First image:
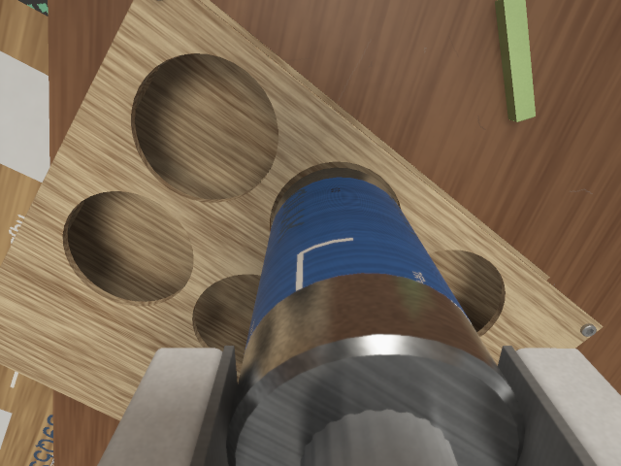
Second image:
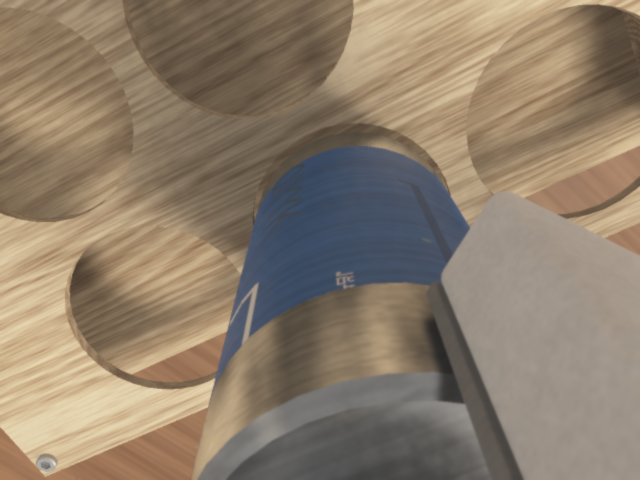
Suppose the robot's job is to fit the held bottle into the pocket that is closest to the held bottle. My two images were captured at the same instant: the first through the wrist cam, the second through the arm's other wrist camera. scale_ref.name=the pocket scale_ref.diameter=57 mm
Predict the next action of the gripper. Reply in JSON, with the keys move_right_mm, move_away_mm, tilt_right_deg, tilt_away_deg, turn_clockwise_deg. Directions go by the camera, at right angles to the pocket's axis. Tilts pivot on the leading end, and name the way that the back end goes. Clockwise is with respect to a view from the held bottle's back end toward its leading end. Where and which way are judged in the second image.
{"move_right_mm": 0.0, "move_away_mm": 0.0, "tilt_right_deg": 0, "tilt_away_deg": -1, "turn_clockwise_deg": 0}
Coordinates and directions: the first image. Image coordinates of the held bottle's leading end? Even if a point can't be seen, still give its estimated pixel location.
(336, 228)
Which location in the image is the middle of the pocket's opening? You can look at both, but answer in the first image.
(335, 226)
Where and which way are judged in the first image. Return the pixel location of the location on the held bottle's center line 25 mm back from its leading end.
(340, 255)
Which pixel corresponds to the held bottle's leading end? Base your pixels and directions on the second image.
(353, 224)
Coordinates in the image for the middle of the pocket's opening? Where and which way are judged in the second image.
(352, 222)
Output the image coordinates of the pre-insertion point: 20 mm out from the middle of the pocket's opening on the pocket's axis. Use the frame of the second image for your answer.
(356, 251)
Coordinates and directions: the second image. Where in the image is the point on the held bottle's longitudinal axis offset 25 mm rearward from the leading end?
(358, 263)
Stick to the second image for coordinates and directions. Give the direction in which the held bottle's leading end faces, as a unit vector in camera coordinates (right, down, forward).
[-0.01, -0.40, 0.91]
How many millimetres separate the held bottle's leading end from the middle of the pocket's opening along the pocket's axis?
1.7 mm
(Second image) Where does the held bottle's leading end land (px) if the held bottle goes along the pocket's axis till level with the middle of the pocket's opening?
(352, 222)
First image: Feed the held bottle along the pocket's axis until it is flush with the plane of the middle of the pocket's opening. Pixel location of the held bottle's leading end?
(335, 226)
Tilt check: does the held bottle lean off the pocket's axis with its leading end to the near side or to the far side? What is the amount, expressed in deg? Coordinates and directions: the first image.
0°
